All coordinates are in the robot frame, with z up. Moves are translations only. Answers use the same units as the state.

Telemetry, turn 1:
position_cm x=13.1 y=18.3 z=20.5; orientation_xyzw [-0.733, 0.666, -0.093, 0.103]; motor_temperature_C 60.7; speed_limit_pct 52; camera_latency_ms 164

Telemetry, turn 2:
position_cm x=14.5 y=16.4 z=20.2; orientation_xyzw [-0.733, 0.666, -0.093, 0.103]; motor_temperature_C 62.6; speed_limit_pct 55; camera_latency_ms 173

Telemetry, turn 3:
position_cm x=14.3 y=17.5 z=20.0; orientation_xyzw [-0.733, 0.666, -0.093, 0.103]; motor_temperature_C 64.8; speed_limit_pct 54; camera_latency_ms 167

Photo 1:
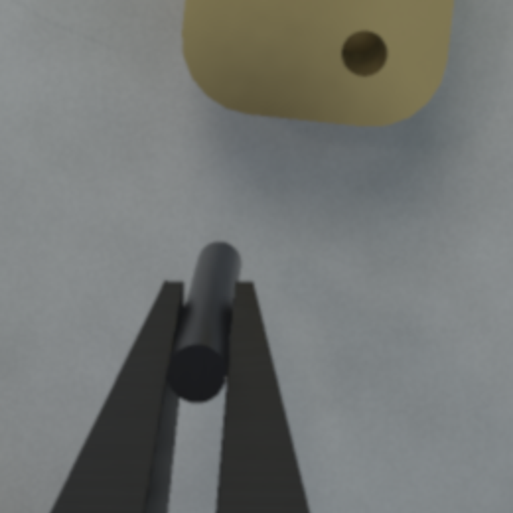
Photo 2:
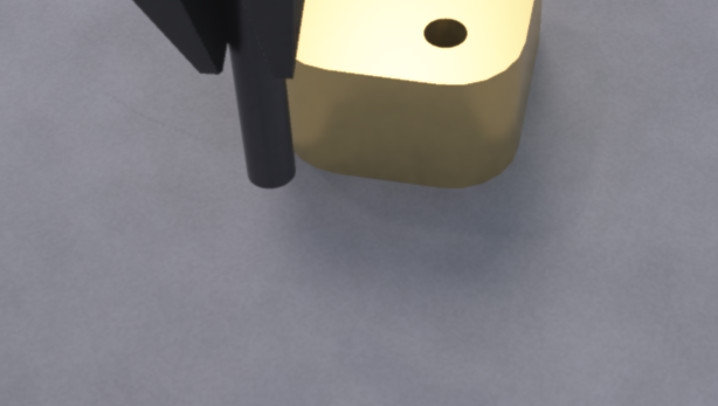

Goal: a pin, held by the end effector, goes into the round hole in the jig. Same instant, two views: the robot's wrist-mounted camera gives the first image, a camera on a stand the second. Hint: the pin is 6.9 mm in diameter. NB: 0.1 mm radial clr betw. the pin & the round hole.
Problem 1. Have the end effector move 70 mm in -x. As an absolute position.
x=7.3 y=17.5 z=20.0

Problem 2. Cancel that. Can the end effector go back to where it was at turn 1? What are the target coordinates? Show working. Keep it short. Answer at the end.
Now at x=14.3 y=17.5 z=20.0
Move by x=-1.2 y=0.8 z=0.5
x: 14.3 - 1.2 = 13.1
y: 17.5 + 0.8 = 18.3
z: 20.0 + 0.5 = 20.5
Answer: x=13.1 y=18.3 z=20.5

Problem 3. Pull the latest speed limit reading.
54%
